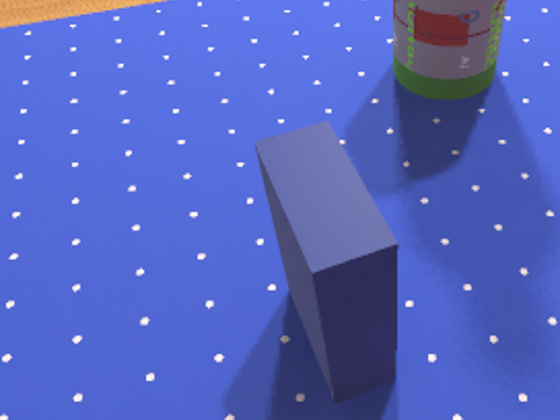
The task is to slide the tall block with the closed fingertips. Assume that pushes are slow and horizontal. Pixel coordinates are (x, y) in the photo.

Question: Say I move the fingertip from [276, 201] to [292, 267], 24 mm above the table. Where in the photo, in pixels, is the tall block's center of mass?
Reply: [331, 271]

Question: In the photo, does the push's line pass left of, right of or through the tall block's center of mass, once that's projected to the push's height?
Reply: Left of it

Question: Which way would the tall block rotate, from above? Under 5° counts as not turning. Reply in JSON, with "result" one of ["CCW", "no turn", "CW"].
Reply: {"result": "CCW"}
